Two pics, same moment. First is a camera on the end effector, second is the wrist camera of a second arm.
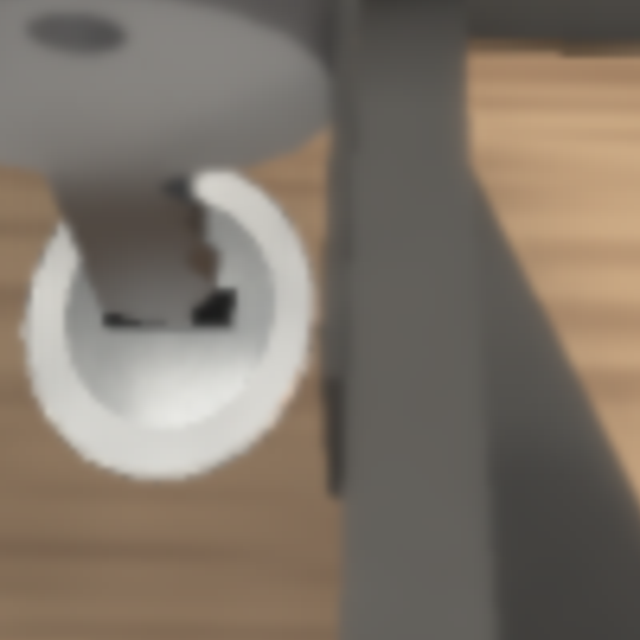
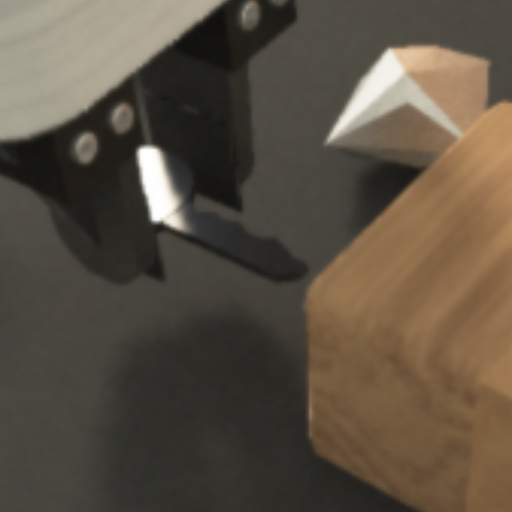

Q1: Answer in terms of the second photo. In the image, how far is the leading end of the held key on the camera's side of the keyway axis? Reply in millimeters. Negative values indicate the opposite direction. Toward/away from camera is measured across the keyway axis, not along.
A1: 1.0

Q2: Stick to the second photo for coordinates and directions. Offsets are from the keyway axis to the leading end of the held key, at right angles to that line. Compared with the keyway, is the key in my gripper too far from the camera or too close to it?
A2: It's too close to the camera.

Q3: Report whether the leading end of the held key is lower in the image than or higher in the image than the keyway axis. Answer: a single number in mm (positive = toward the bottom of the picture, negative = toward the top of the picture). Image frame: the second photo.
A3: -2.6

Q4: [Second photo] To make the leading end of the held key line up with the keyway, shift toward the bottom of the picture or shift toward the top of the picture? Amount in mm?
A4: 2.6 mm down

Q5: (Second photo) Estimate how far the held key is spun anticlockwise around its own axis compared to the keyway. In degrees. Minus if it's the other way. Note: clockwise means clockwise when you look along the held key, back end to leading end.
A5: 0

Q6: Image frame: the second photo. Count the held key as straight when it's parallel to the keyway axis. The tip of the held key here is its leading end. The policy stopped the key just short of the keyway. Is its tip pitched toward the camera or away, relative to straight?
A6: Its tip is pitched toward the camera.
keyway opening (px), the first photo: (170, 307)
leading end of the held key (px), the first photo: (173, 308)
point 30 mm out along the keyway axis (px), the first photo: (116, 164)
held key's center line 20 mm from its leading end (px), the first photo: (139, 193)
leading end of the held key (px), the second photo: (304, 272)
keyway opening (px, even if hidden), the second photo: (353, 315)
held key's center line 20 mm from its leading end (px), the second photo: (208, 227)
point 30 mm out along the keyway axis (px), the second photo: (208, 241)
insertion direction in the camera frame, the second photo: [0.81, 0.47, -0.35]
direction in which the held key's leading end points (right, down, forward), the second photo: [0.81, 0.45, -0.38]
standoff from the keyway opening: 10.9 mm
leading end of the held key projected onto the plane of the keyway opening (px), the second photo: (358, 299)
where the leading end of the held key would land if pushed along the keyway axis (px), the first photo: (188, 349)
